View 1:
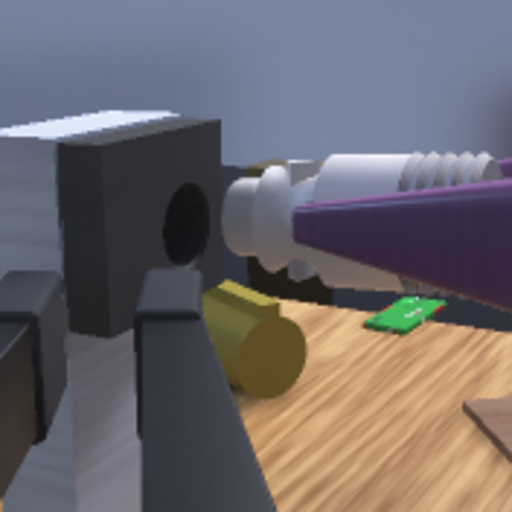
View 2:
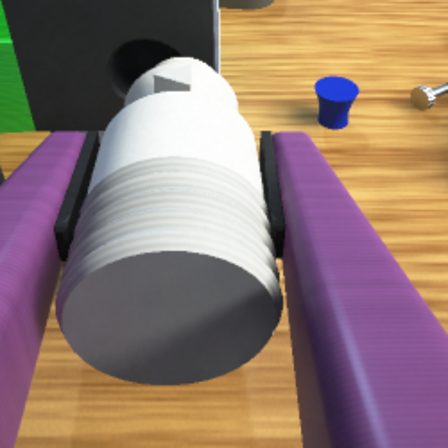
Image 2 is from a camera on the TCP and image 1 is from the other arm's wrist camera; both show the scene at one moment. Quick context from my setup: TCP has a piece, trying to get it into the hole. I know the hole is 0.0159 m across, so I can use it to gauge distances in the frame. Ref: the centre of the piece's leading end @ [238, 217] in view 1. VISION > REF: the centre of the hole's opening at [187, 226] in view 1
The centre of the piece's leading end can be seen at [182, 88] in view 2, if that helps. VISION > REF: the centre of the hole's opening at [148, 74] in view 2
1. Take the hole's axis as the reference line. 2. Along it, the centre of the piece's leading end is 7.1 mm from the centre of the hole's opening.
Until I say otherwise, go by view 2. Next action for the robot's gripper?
Swing the piece's rear end 3° further from the camera, pivoting on its leading end. Move the piece 7 mm to the left and 3 mm further from the camera. Then guide it straight in.
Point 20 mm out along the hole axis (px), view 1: [279, 236]
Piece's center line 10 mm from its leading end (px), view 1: [284, 218]
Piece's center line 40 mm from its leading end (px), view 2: [174, 255]
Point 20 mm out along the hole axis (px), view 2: [134, 135]
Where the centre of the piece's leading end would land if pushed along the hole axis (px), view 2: [184, 69]
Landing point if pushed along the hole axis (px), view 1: [207, 214]
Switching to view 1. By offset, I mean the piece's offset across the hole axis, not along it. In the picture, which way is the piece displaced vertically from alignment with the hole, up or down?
Up
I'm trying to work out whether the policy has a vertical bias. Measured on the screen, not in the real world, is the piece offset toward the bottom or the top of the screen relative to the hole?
Top
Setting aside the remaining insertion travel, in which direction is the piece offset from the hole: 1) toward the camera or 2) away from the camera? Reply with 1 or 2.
2
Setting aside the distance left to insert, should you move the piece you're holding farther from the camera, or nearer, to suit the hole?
Nearer
